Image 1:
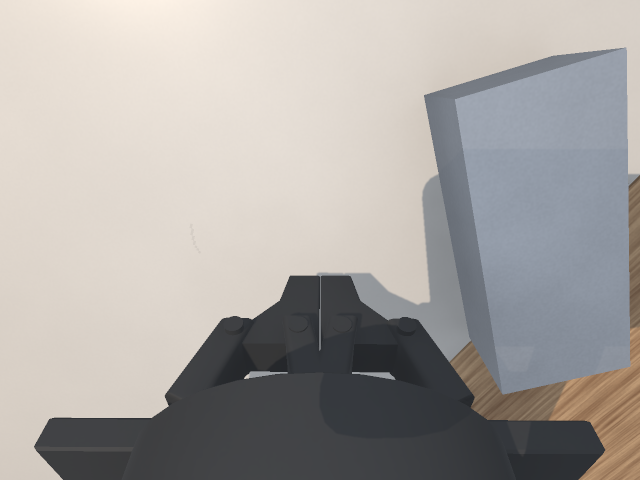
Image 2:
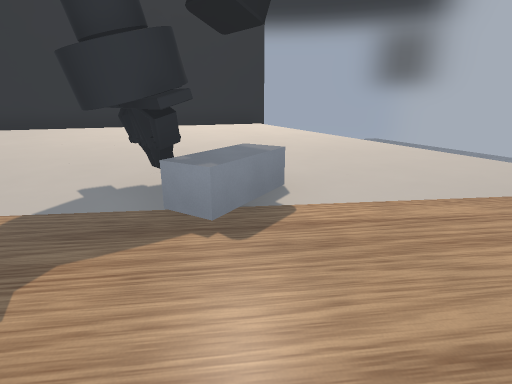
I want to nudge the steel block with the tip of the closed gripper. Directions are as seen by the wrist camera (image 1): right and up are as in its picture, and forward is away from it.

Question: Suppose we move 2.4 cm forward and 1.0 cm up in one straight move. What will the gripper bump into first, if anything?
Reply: The table
